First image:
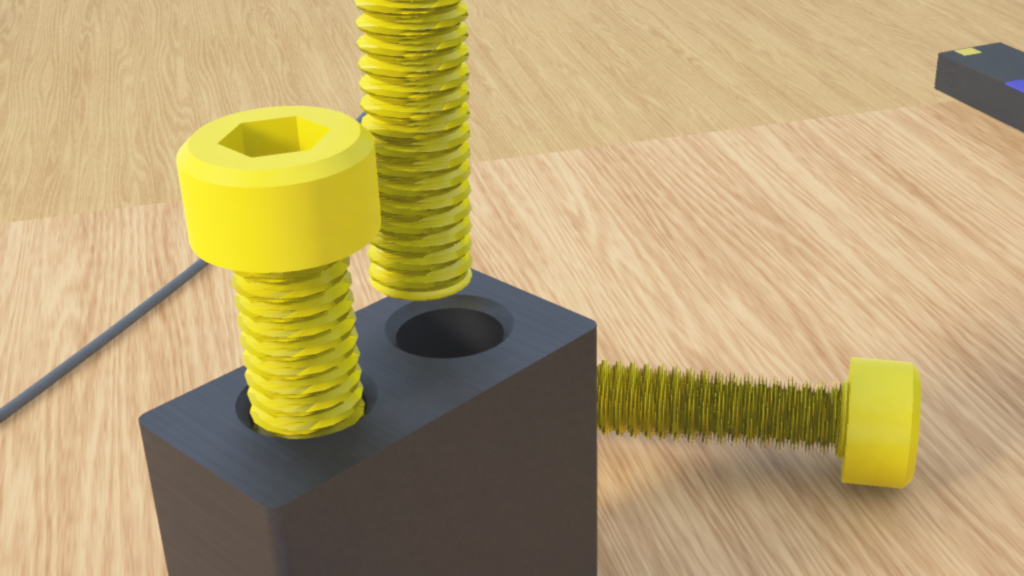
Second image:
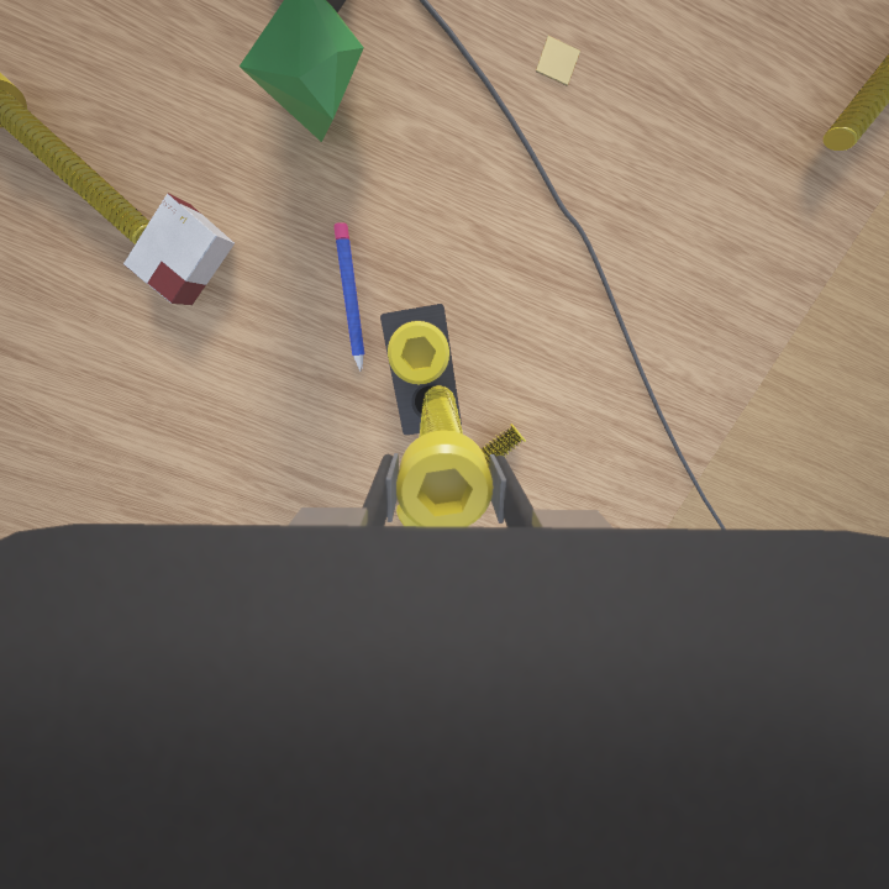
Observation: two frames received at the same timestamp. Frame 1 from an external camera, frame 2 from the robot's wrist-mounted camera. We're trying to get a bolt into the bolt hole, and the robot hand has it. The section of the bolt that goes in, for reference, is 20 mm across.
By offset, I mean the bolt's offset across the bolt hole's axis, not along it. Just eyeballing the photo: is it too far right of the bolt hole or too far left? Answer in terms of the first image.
It's too far left.

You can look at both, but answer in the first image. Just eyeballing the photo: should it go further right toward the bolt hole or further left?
It should go further right.

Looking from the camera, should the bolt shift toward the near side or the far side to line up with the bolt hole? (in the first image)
Near side

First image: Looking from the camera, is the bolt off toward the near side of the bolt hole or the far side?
Far side

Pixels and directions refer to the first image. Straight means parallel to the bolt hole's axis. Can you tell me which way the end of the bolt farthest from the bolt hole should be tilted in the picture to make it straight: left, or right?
Left
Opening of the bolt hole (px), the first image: (449, 325)
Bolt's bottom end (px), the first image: (420, 279)
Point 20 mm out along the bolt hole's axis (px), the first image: (443, 230)
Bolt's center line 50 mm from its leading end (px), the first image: (412, 19)
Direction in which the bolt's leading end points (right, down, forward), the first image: [0.00, 0.89, 0.45]
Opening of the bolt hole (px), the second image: (430, 402)
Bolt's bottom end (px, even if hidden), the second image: (439, 401)
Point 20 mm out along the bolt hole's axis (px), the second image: (430, 408)
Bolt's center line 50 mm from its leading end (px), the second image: (440, 424)
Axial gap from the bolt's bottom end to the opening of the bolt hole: 0.0085 m
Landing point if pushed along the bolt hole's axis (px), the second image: (438, 398)
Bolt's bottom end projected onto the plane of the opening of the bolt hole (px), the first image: (423, 318)

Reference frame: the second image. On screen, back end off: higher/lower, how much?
Lower, 2°

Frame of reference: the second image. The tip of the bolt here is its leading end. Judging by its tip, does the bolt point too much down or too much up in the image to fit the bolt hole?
up
